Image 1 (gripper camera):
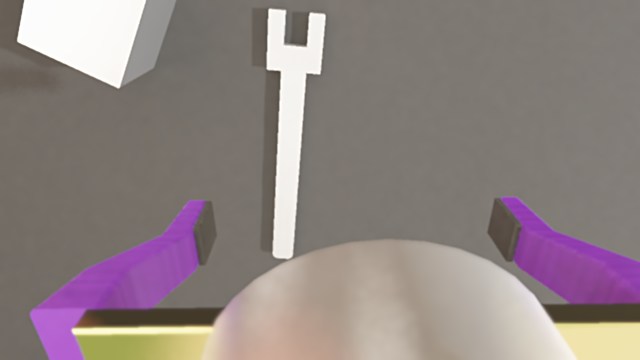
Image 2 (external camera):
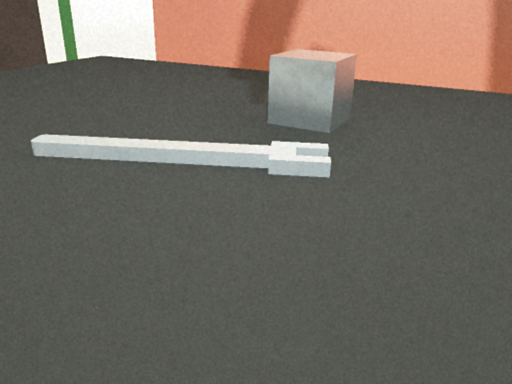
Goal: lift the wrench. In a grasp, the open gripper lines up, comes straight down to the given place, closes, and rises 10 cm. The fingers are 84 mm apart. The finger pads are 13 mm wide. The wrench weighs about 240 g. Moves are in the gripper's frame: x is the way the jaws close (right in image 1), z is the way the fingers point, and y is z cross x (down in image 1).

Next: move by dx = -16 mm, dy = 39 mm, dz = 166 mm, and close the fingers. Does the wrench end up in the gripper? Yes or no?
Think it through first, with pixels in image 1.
Open fingertips: (251, 139) and (369, 138)
Their height above the table: 6 mm
Way in: clear.
The fingers overlap it by 3 mm from their tips.
Width at the pads: 15 mm
Once gripped, the pads press on it head-on.
Weight: about 240 g
Center of mass: (289, 139), 1 mm horizontally from the middle of where it's gripped
The pads can hold that.
Answer: Yes

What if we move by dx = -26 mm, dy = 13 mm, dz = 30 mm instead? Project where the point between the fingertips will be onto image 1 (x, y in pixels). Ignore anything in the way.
(278, 204)

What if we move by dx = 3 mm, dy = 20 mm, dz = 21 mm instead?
(353, 232)

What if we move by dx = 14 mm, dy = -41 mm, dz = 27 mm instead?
(392, 63)

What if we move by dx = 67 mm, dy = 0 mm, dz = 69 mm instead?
(486, 134)
